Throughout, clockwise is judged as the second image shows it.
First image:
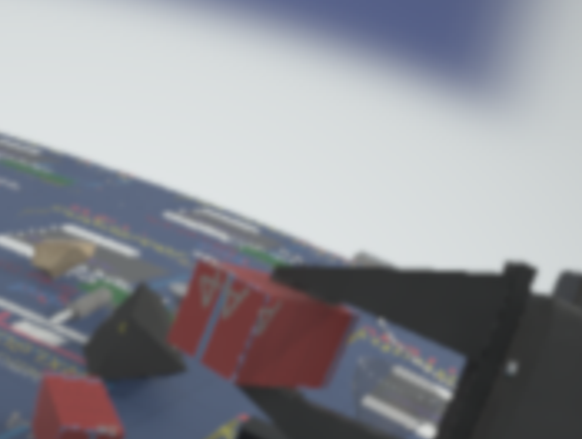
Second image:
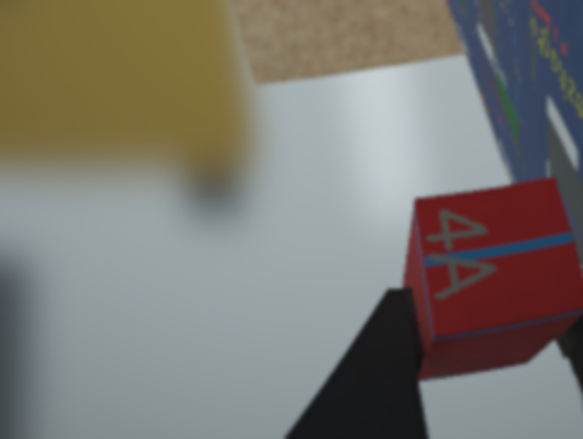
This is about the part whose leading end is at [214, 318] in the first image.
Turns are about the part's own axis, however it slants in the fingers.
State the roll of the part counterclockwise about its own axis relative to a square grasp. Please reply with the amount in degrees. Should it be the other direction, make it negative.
4.8
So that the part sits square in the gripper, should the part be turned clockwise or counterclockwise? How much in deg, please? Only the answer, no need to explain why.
4.8° clockwise
